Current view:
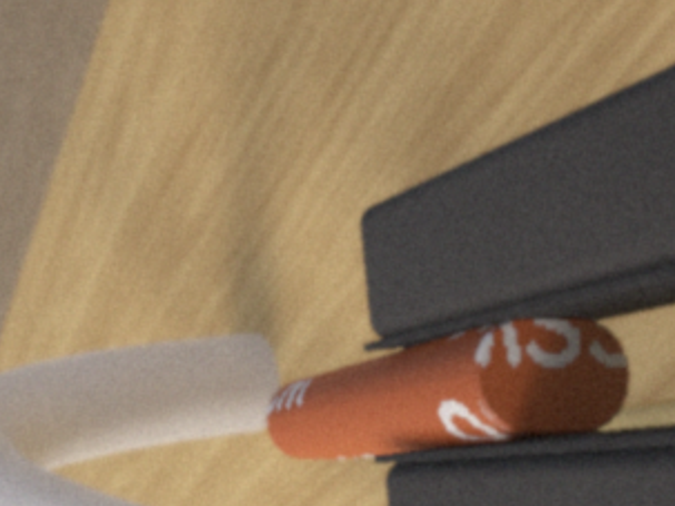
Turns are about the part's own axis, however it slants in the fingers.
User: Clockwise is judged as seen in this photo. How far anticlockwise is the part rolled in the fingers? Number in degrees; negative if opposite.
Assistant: -5

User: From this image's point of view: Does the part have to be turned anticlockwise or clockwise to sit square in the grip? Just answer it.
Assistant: anticlockwise
